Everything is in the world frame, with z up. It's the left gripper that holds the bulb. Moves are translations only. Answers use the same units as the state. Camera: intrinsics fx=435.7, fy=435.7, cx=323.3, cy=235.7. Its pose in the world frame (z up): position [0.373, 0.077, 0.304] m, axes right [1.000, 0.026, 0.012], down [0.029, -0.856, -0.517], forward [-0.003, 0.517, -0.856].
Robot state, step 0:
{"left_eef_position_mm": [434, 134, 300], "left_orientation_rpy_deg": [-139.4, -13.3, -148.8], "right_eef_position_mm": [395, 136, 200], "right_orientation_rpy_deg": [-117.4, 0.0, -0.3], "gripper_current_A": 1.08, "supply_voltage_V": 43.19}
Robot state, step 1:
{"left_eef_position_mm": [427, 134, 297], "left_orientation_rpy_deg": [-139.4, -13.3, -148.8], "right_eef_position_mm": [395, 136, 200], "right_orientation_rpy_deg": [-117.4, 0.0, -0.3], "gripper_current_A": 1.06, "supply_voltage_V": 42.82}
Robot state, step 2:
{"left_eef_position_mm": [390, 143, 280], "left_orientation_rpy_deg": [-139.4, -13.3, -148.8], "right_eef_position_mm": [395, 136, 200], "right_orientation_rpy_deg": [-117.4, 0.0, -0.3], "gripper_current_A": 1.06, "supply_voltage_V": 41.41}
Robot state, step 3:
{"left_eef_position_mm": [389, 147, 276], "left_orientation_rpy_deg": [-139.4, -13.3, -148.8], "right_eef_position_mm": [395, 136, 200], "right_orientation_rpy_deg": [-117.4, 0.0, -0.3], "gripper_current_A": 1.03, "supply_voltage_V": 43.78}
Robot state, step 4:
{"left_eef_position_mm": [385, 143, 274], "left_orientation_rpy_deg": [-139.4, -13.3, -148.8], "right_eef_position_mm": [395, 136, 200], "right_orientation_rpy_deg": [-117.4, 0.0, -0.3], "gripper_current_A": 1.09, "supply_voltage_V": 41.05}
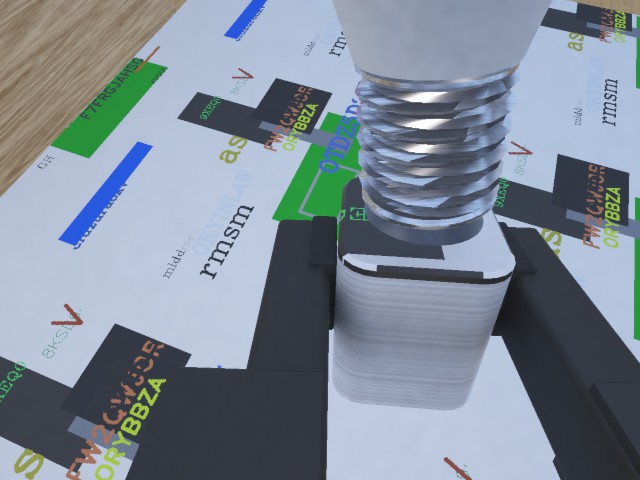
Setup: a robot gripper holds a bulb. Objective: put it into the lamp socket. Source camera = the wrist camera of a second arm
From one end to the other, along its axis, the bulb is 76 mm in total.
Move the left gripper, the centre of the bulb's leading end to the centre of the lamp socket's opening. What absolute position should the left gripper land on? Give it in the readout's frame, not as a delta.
[389, 151, 256]

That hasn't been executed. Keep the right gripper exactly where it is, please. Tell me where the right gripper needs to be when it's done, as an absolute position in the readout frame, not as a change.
[395, 136, 200]
